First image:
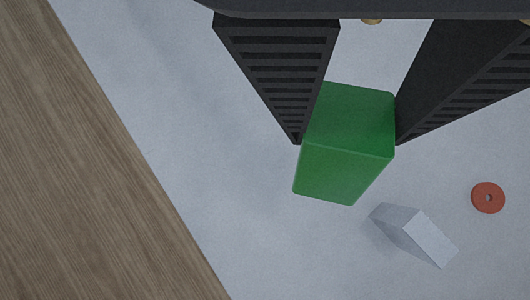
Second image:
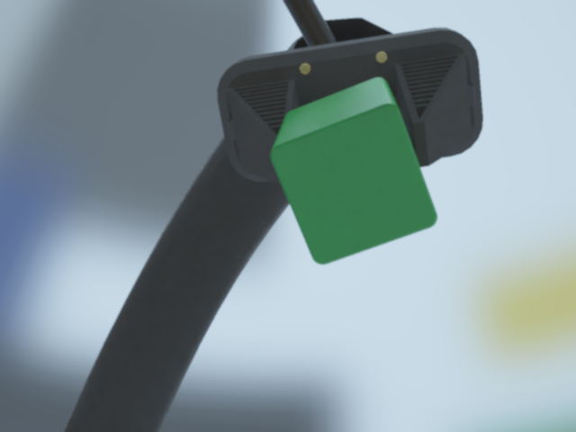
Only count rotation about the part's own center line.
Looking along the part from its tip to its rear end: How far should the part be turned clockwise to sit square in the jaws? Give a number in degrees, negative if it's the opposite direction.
+13

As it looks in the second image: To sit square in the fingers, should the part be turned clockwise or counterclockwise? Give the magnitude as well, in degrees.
Clockwise, 13°

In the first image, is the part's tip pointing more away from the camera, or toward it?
Away

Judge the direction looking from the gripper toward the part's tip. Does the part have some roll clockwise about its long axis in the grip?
Yes

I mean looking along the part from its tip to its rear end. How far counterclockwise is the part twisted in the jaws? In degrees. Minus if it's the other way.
+13
